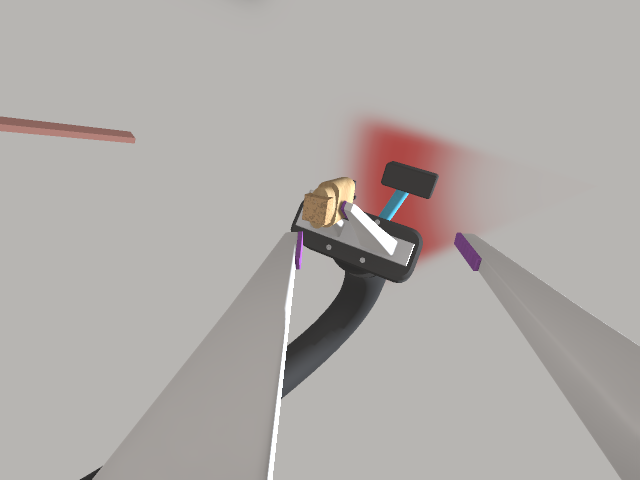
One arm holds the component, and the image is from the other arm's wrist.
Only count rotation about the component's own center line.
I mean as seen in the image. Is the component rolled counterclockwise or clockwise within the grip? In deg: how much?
6° counterclockwise
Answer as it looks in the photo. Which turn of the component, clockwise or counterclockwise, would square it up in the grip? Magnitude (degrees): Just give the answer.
6° clockwise
